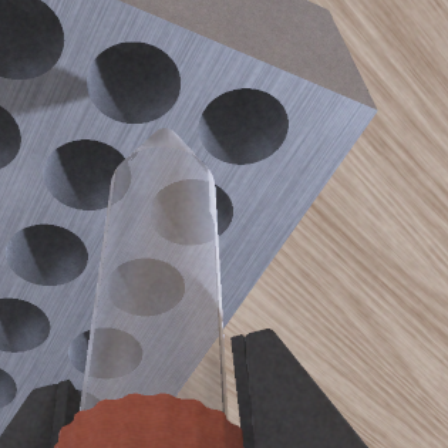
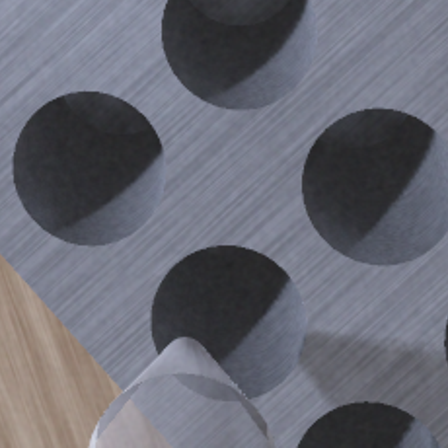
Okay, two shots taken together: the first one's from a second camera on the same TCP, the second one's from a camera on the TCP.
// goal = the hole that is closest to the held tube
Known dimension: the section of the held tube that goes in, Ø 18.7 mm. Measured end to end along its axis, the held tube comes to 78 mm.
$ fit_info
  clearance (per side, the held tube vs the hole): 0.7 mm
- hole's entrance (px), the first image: (133, 84)
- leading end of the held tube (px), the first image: (165, 137)
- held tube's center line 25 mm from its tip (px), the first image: (161, 219)
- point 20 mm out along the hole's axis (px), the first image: (131, 135)
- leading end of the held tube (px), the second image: (185, 357)
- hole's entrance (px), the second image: (228, 323)
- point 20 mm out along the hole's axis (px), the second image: (226, 434)
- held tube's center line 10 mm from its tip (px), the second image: (183, 419)
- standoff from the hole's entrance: 16 mm
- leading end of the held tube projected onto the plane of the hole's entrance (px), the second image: (191, 279)
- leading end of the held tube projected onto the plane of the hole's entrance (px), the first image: (164, 97)

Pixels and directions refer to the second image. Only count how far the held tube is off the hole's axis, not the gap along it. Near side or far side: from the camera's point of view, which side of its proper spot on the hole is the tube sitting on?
Near side

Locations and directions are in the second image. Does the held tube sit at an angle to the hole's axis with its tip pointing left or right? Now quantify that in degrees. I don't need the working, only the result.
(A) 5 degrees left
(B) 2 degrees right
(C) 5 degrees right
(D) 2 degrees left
D

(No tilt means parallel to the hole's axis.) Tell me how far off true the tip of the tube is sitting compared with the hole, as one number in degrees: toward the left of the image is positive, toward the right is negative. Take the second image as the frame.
2°

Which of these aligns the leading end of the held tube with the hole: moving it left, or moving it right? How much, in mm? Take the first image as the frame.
left, 7 mm

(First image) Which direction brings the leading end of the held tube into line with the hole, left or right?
left

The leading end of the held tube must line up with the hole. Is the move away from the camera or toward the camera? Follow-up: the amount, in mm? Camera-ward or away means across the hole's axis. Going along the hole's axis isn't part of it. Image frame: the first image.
toward, 3 mm

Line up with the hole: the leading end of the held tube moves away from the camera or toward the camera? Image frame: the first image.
toward

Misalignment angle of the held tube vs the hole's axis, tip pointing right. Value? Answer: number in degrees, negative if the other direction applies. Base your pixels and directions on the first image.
+2
